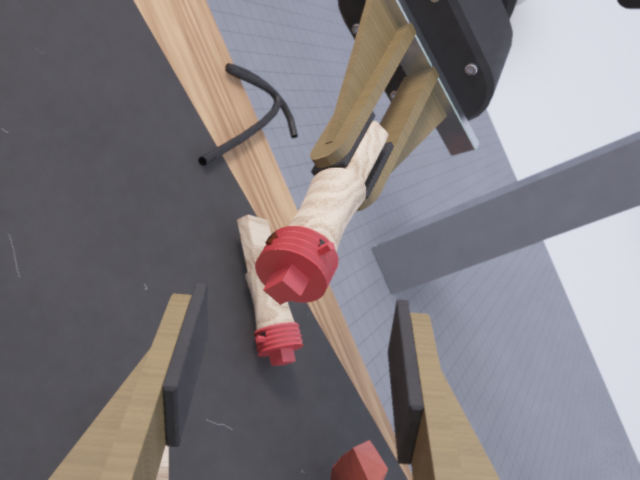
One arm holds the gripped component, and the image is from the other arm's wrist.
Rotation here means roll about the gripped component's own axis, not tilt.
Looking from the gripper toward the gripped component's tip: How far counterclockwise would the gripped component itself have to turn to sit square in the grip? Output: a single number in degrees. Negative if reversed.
15

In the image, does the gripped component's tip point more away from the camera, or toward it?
toward
